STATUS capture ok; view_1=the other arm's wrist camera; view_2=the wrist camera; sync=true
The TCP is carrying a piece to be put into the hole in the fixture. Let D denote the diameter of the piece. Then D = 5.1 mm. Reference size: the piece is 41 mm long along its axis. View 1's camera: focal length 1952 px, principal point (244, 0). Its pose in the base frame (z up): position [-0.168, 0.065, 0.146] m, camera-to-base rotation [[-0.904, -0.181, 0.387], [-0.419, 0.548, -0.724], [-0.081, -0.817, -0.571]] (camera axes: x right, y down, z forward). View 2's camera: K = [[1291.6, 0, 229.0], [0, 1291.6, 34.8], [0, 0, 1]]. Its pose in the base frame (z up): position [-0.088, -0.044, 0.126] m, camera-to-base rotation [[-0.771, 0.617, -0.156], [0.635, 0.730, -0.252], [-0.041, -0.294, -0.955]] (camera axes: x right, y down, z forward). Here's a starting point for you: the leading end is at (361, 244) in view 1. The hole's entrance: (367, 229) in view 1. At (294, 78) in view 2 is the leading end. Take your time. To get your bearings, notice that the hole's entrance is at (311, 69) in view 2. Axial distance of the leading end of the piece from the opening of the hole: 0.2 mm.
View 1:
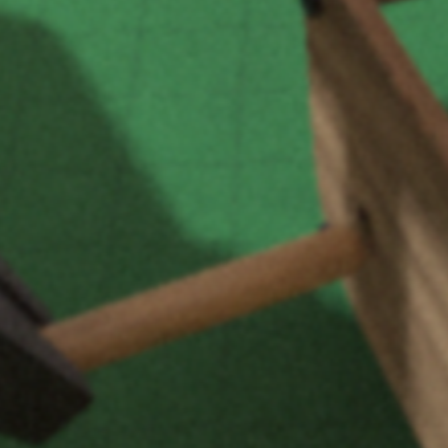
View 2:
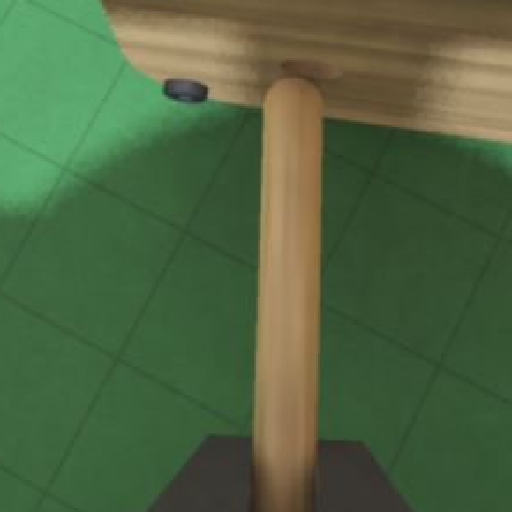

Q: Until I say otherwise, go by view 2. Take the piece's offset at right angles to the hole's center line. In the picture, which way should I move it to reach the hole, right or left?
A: right
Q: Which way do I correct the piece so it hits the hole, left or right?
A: right
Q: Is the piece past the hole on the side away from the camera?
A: Yes
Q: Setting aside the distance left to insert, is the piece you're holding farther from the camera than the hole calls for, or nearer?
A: Farther
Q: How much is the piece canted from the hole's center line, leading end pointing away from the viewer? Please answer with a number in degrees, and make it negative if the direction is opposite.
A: 0
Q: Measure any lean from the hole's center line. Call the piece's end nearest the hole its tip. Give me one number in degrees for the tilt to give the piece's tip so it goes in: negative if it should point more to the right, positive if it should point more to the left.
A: -7°
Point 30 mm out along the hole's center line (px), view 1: (67, 310)
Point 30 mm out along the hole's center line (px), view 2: (260, 427)
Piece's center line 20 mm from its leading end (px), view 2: (288, 307)
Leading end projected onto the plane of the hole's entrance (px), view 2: (294, 76)
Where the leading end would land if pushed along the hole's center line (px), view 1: (363, 243)
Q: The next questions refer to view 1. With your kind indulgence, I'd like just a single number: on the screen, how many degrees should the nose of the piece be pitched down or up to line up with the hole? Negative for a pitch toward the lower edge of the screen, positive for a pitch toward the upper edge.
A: -4°
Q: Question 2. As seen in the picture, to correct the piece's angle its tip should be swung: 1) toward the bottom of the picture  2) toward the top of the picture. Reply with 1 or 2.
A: 1
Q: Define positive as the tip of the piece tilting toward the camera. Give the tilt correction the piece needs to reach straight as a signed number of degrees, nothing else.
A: 5
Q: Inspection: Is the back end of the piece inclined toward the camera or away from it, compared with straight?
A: The back end is inclined 5° toward the camera.
